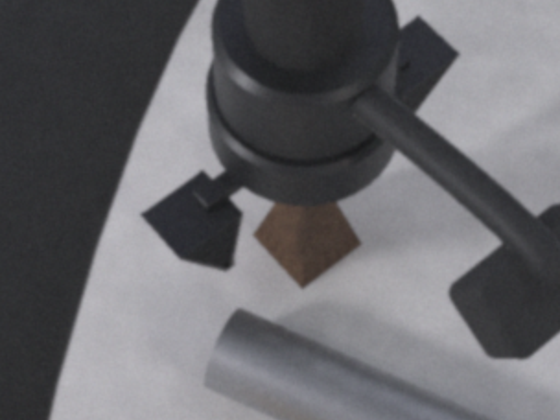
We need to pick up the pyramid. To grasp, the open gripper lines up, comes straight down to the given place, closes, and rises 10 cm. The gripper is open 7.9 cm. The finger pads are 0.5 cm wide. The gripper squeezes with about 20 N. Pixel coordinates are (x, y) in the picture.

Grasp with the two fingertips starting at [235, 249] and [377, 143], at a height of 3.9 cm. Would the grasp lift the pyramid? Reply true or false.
true
